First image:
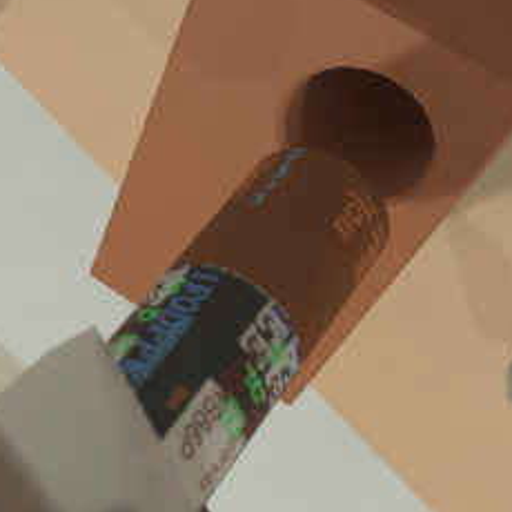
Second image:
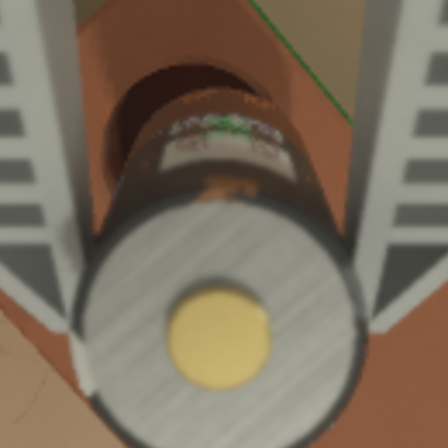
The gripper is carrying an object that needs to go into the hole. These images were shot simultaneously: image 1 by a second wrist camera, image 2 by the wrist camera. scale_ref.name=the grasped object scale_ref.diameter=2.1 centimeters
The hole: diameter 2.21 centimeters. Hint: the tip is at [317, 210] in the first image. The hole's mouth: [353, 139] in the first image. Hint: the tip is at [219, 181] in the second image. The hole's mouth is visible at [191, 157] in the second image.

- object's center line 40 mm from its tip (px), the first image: [168, 402]
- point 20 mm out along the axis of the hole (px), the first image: [293, 221]
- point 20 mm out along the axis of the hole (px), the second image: [189, 176]
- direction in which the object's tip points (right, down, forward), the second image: [0.00, -0.28, 0.96]
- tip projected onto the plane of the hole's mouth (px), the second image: [218, 169]
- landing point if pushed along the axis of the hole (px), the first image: [352, 160]
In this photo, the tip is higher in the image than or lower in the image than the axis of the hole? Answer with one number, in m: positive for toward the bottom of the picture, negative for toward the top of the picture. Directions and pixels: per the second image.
+0.001
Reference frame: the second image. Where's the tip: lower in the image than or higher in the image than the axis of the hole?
lower
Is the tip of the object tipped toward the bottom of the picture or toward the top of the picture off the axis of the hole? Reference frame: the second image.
up
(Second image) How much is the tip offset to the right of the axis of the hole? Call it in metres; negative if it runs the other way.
+0.003
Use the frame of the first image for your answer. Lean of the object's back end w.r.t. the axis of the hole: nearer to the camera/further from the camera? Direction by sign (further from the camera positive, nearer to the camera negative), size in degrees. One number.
+1
